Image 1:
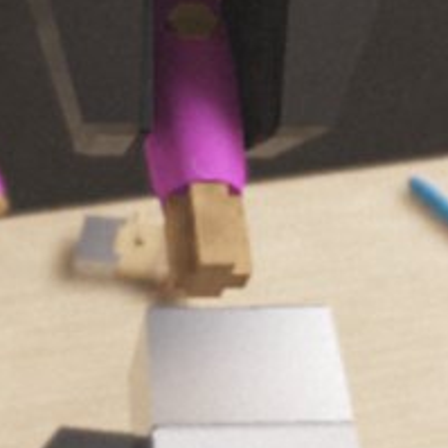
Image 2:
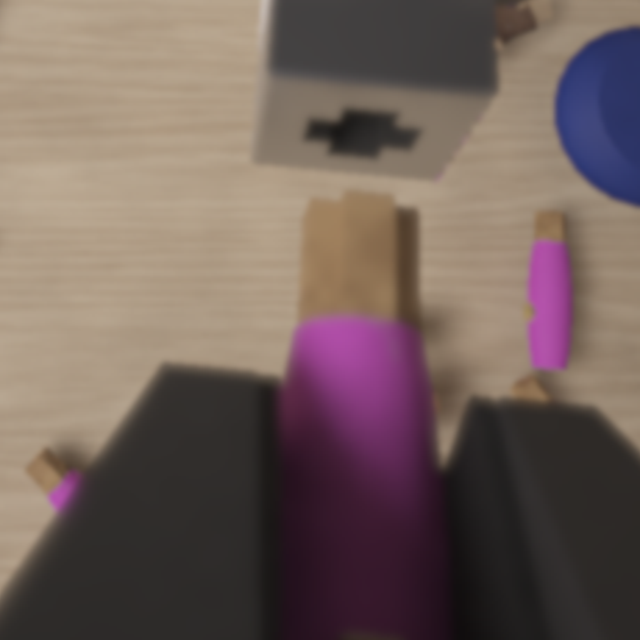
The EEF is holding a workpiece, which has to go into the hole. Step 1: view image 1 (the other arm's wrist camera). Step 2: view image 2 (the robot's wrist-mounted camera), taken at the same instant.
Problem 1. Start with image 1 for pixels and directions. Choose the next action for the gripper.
It's lined up and straight, so push it straight in.
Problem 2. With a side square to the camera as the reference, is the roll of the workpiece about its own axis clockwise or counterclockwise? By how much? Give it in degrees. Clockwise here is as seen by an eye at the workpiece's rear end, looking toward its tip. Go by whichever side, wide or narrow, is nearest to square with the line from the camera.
14° counterclockwise
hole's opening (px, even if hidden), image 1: x=218, y=340
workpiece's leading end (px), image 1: x=211, y=282
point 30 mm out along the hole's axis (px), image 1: x=187, y=93
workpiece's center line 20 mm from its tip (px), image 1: x=191, y=120
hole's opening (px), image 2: x=361, y=134
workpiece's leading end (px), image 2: x=359, y=211
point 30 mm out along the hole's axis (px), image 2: x=352, y=588
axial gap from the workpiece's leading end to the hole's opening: 6 mm
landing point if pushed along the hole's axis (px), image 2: x=361, y=134
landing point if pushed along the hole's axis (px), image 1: x=218, y=340
